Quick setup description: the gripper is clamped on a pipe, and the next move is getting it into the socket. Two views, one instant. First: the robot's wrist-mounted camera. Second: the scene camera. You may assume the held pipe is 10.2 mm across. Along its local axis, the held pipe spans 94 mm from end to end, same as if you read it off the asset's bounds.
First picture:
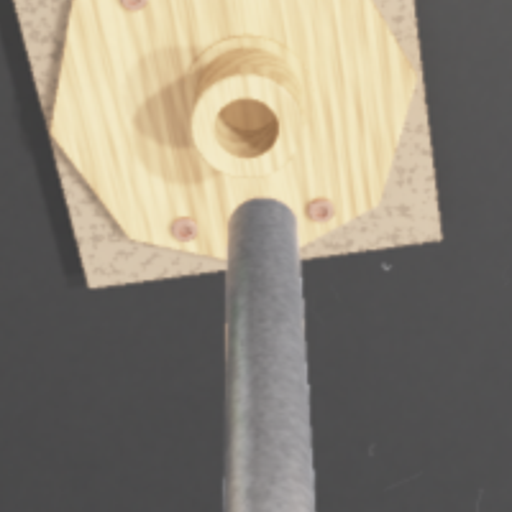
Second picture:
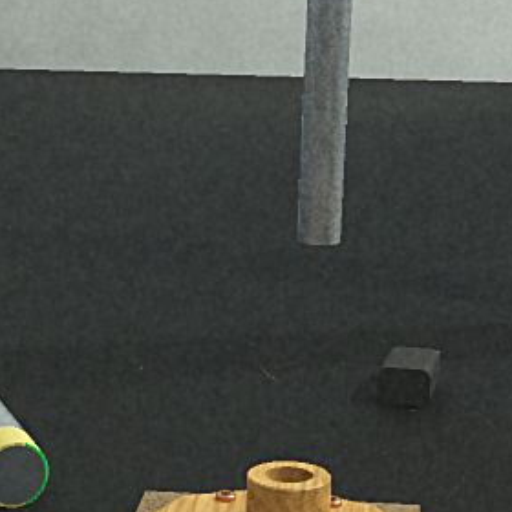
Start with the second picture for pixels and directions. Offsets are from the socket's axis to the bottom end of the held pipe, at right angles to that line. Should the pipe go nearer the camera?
Yes

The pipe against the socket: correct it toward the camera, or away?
toward the camera

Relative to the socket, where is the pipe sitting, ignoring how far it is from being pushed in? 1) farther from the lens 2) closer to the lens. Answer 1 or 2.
1

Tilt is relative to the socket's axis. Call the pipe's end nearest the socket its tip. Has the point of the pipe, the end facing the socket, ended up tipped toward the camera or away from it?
Away from it

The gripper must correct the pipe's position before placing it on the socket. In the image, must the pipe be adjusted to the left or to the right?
To the left

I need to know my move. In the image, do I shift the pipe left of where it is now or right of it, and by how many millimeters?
Left of it, 5.6 mm

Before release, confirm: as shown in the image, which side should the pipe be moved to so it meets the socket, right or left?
Left
